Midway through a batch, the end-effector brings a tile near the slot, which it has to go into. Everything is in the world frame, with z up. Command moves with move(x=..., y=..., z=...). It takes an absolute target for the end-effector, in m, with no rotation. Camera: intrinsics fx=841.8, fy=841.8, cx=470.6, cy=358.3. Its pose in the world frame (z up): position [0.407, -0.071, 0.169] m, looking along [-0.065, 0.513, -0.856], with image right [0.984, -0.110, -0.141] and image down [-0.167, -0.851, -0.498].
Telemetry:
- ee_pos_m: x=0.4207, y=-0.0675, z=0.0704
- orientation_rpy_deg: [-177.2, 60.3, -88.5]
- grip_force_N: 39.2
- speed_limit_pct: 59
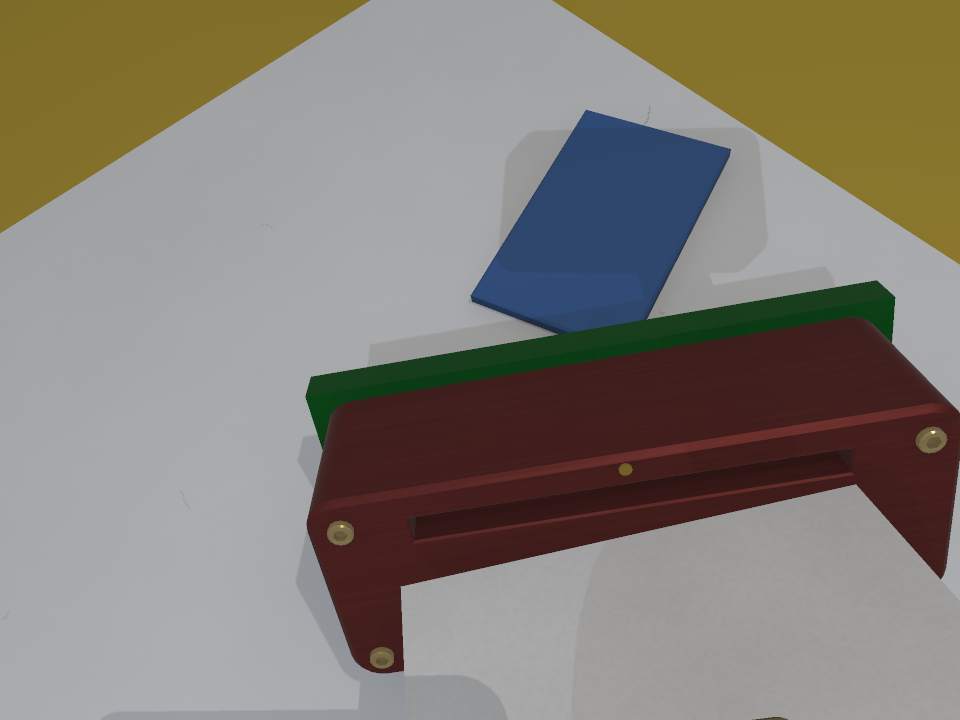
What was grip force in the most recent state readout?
39.2 N
